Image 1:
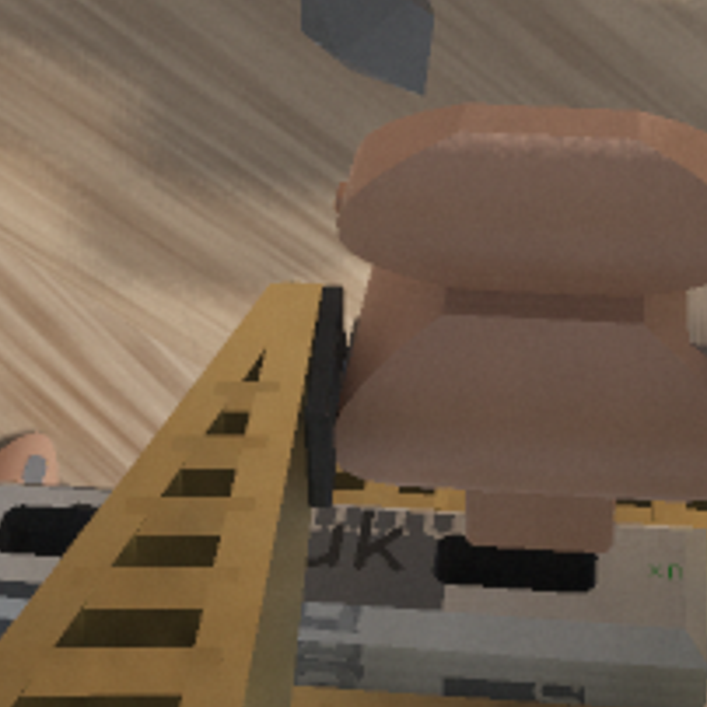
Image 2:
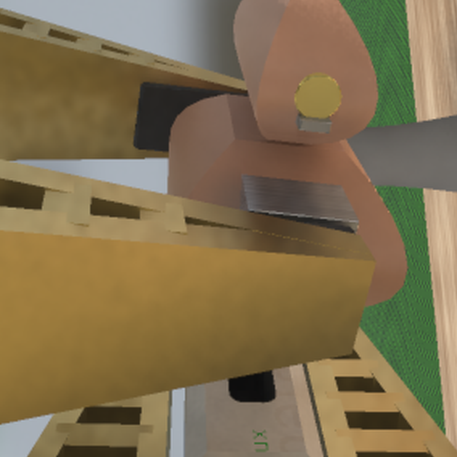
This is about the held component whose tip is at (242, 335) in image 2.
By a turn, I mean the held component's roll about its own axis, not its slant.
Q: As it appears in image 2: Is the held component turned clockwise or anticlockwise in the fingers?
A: clockwise
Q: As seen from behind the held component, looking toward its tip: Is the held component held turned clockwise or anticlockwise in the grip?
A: clockwise
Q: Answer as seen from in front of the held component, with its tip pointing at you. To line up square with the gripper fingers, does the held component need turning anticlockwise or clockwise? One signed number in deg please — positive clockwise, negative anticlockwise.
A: 5
